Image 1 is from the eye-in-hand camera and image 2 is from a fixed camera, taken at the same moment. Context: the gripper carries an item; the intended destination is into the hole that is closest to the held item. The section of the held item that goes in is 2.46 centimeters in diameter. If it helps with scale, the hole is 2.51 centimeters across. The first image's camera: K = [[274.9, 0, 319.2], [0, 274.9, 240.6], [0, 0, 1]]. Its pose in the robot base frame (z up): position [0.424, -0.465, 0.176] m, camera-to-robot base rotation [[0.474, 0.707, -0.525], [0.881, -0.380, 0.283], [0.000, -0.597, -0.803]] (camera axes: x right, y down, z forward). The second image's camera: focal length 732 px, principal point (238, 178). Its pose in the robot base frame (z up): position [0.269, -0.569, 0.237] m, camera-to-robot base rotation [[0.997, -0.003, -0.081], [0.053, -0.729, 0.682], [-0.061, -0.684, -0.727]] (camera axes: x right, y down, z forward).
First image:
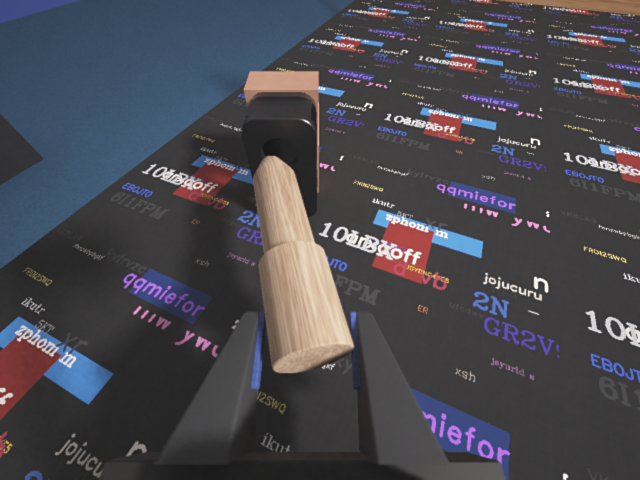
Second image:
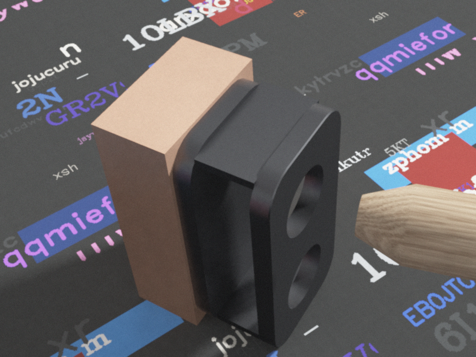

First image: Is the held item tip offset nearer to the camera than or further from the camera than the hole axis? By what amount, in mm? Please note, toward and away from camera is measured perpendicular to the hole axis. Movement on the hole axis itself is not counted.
6.1 mm nearer

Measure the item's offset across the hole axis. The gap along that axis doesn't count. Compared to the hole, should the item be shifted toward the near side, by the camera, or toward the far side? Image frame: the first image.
Toward the far side, 6.1 mm.

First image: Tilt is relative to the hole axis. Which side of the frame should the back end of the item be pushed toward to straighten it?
Left

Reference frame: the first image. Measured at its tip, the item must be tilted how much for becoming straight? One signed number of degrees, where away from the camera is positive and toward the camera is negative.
-3.5°

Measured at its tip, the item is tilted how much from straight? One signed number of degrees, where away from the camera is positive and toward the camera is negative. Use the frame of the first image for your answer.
+3.5°

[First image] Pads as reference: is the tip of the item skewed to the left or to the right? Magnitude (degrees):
13.8° left
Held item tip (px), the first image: (271, 164)
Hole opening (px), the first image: (279, 154)
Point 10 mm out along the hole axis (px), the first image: (278, 164)
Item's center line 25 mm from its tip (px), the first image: (277, 192)
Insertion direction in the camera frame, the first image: [0.00, -0.80, 0.60]
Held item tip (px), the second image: (358, 215)
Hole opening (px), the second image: (305, 201)
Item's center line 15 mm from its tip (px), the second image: (409, 225)
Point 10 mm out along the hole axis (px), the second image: (334, 212)
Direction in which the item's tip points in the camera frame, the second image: [-0.95, -0.18, 0.25]
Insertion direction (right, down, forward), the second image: [-0.85, -0.34, 0.39]
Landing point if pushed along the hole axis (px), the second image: (301, 192)
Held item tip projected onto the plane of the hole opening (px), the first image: (274, 145)

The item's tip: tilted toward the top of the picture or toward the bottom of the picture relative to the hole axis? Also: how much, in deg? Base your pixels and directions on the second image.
10.8° down

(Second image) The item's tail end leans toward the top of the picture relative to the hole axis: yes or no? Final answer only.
Yes
